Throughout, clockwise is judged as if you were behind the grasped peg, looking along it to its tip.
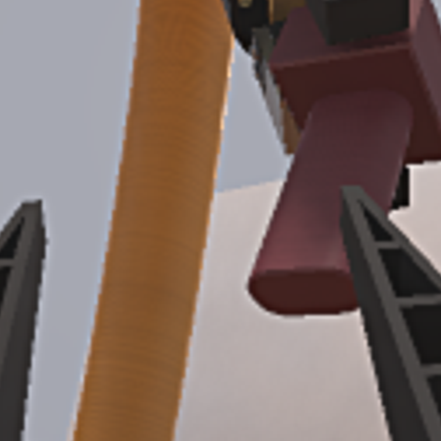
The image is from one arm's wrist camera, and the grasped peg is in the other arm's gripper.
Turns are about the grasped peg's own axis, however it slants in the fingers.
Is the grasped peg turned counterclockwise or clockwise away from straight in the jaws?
clockwise
